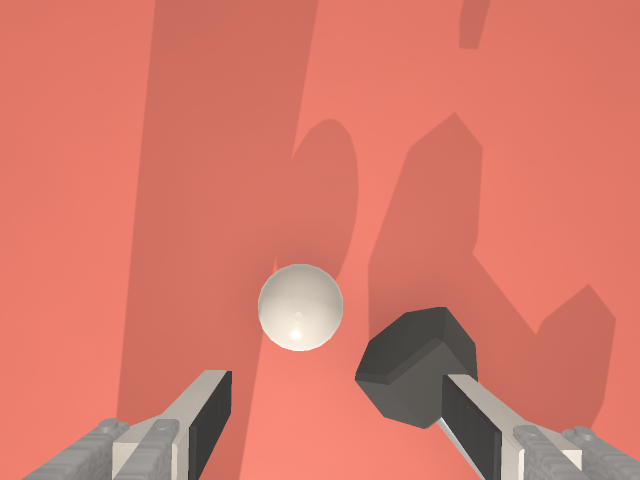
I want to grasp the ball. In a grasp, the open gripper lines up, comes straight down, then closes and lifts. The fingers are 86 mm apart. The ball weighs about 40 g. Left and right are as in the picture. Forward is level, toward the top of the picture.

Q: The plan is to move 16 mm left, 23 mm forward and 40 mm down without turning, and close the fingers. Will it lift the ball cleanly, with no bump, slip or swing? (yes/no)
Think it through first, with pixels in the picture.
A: Open fingertips: (221, 311) and (381, 315)
Their height above the table: 45 mm
Way in: clear.
The fingers overlap it by 6 mm from their tips.
They meet a corner or a slope.
That's too steep for friction to hold.
Answer: no

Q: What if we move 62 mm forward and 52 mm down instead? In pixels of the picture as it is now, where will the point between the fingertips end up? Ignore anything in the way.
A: (331, 242)

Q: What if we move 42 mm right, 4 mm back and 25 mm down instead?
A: (419, 377)
